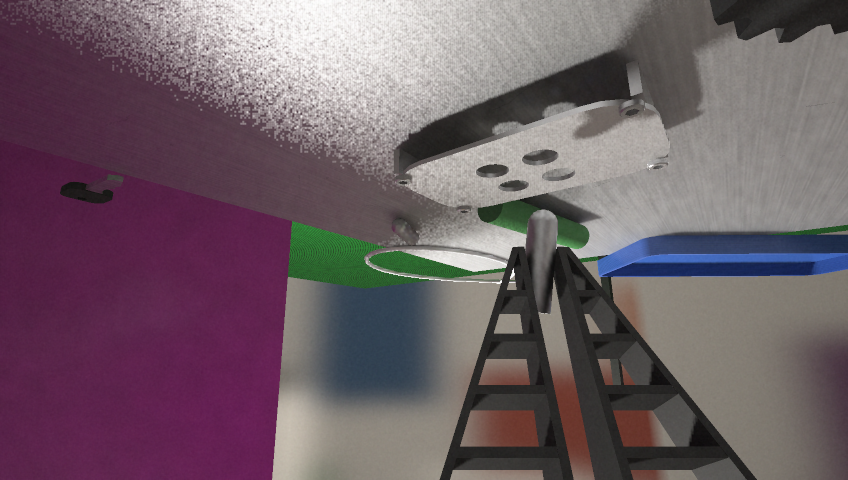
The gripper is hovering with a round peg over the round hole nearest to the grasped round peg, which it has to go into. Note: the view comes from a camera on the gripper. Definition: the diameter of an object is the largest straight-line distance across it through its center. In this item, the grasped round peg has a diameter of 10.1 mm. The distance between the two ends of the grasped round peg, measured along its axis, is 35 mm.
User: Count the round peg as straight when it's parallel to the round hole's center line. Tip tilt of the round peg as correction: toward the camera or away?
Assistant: As correction, the tip should be tilted 3° away from the camera.

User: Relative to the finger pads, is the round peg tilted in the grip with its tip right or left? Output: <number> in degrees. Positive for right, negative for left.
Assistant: +8

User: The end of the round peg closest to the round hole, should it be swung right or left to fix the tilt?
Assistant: It should be swung left.

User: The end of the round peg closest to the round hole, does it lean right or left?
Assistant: It leans right.
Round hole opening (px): (540, 157)
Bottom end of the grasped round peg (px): (544, 210)
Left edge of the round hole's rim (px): (522, 160)
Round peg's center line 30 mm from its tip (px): (536, 297)
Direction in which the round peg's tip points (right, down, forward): [0.13, -0.98, 0.15]
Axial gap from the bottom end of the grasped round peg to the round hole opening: 19.7 mm
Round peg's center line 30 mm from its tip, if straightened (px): (551, 297)
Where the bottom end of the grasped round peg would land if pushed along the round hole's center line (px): (539, 157)
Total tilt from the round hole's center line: 10°
